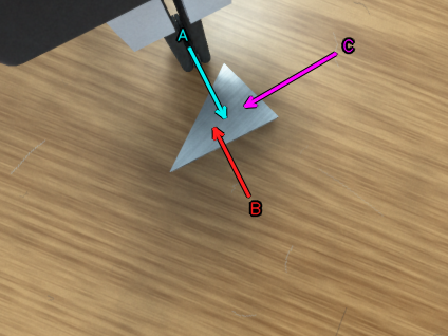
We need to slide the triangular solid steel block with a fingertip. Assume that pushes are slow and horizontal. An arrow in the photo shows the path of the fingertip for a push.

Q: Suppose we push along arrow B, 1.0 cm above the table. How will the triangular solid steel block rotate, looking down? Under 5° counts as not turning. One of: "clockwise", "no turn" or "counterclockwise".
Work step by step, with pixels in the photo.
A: The push goes from [248, 196] to [214, 129].
In the photo, it goes mostly up.
The center of mass is at [224, 118].
The push's line passes left of the center of mass.
Pushing up, left of the center of mass, turns it clockwise.
Answer: clockwise
